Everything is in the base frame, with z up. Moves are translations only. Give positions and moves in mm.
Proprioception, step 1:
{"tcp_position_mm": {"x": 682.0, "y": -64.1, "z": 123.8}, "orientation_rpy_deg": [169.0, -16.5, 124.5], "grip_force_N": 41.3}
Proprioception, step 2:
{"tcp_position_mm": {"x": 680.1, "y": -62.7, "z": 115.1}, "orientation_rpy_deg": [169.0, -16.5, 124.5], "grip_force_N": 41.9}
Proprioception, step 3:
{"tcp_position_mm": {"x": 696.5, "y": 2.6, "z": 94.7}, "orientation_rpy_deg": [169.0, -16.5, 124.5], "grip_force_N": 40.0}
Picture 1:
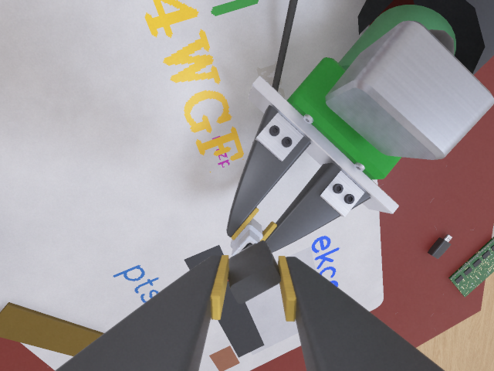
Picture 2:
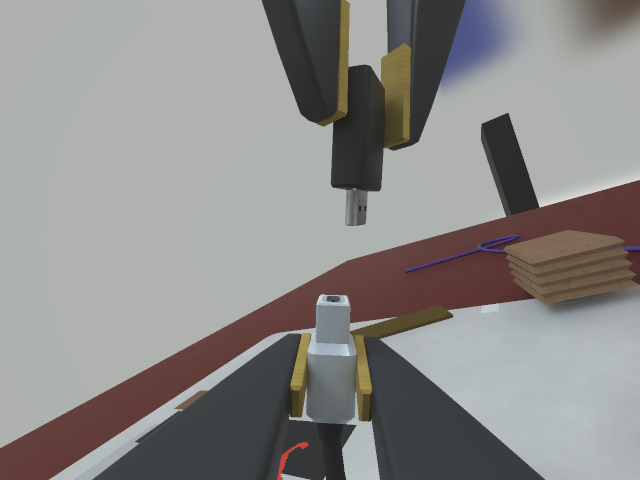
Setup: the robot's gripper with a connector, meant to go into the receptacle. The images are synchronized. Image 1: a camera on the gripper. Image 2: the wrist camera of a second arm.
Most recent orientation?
[169.0, -16.5, 124.5]
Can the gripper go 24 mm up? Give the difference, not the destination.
{"x": 0.0, "y": 0.0, "z": 24.0}
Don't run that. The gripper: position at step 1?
{"x": 682.0, "y": -64.1, "z": 123.8}
